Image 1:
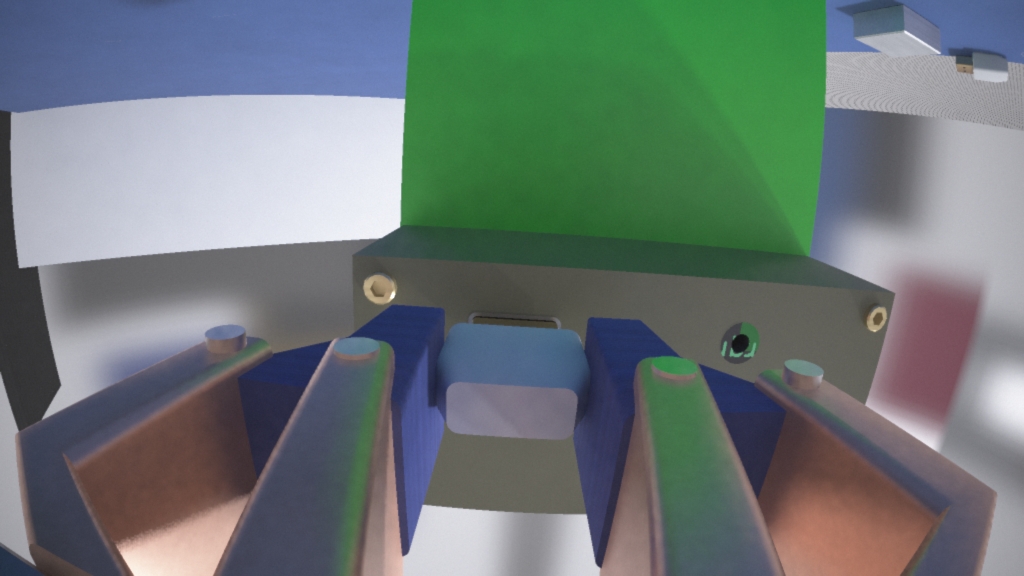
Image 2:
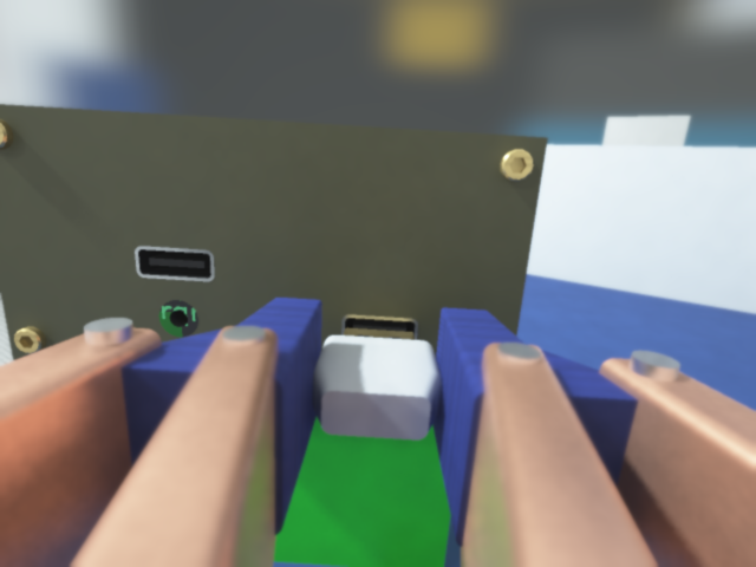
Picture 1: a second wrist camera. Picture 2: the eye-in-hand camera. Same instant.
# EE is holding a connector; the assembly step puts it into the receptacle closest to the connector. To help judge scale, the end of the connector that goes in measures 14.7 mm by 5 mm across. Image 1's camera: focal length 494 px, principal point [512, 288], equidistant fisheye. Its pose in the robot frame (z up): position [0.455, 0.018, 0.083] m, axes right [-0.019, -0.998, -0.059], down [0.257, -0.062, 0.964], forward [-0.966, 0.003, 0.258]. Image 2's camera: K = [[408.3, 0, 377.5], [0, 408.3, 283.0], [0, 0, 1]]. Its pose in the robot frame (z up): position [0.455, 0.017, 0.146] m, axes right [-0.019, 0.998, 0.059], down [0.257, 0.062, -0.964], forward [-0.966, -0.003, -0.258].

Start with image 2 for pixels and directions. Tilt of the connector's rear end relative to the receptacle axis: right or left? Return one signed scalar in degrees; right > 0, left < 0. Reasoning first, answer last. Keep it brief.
Leading end at [378, 340]
20 mm back along its center line: [376, 388]
If it were straight, that would be at [376, 388]
The difference has a component of 0.0 px left
At about 6.08 px/mm, that's 0.0 / 6.08 = 0.0 mm
Its rear end leans asin(0.0 / 20) = 0° that way
Answer: 0

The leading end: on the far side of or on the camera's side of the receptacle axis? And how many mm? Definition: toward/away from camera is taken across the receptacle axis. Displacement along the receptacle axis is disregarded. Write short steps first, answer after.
Image 2: leading end at [378, 340], receptacle at [379, 331]
Image 1: leading end at [514, 333], receptacle at [514, 332]
Let g be the gap along the axis, d the offset away from image 2's camera, and s the offset to the right in image 2
s ≈ -0.1 mm
In image 2 it looks 1.9 mm out along the axis: 0.37 g + 0.93 d = 1.9
In image 1 it looks 0.1 mm out along the axis: 0.34 g - 0.94 d = 0.1
Solving: g = 2.8 mm, d = 0.9 mm
Answer: 0.9 mm to the far side

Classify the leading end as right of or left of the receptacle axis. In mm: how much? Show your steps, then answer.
Leading end at [378, 340], receptacle at [379, 331]
Gap along the axis ≈ 2.8 mm
Pushed straight in, it lands at [379, 335]
Its miss has a component of 0.4 px left
Scale that way ≈ 4.58 px/mm
Offset = 0.4 / 4.58 = 0.1 mm
Answer: 0.1 mm left

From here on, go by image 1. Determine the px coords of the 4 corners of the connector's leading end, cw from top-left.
[472, 316], [557, 322], [555, 348], [471, 343]

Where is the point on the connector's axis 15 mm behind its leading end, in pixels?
[512, 368]

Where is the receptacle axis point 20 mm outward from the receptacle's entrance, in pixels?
[511, 380]

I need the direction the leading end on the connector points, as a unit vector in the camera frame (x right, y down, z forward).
[0.02, -0.26, 0.97]

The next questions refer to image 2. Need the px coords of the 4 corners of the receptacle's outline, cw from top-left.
[345, 317], [415, 321], [413, 345], [344, 340]

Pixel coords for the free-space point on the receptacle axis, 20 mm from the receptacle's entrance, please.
[377, 374]

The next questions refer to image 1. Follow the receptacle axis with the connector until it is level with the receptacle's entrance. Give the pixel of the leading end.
[514, 327]
